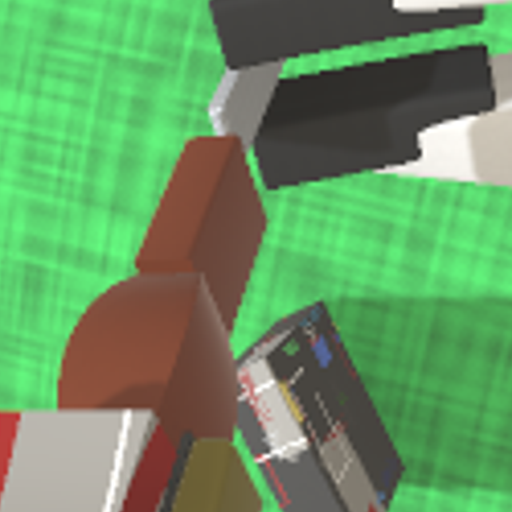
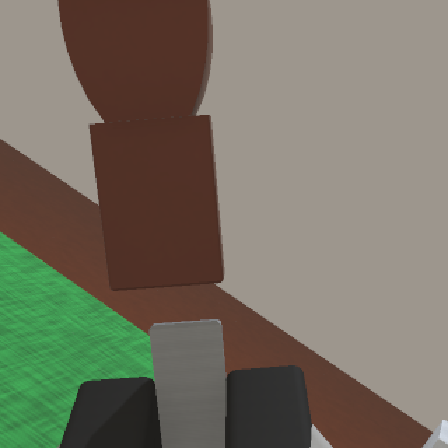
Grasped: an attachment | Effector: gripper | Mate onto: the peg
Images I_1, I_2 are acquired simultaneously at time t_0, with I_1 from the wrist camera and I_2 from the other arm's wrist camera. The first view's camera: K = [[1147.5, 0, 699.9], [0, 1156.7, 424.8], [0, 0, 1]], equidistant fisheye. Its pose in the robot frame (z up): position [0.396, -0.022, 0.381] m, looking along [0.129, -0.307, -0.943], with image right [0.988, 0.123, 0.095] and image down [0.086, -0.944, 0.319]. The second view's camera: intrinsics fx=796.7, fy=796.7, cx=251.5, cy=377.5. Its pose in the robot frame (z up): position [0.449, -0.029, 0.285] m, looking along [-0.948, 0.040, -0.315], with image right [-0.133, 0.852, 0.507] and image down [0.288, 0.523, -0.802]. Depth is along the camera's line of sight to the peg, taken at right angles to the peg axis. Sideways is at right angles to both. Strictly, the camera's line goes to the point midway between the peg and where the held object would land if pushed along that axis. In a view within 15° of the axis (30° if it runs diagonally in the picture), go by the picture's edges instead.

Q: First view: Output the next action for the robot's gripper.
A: Shift the attachment 2.2 mm to the left. Then slide it straight on.
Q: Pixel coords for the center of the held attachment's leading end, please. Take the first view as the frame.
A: (229, 180)
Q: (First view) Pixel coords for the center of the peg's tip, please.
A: (223, 141)
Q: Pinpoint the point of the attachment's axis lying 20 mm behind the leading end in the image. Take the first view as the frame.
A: (176, 320)
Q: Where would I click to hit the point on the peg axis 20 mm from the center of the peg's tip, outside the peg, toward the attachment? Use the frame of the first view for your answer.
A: (170, 273)
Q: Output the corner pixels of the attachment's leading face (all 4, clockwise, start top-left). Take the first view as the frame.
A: (186, 136), (239, 132), (269, 222), (219, 225)
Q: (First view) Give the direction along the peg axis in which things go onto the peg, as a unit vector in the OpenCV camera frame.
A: [-0.01, -0.80, 0.59]
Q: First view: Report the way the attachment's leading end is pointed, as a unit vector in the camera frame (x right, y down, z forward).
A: [-0.01, -0.80, 0.59]
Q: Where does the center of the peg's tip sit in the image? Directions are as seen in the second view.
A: (185, 322)
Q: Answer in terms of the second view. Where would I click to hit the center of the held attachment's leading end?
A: (169, 283)
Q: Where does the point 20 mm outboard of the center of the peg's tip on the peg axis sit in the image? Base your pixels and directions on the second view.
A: (167, 150)
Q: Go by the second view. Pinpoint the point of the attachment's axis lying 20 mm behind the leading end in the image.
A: (149, 103)
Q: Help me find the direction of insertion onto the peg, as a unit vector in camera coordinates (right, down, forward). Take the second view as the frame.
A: [0.08, 0.96, 0.28]
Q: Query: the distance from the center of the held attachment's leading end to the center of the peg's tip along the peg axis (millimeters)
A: 5.2
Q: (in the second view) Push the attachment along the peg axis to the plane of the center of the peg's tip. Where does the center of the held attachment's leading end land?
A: (173, 326)
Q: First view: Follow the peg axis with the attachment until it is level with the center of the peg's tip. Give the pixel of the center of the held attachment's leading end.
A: (241, 149)
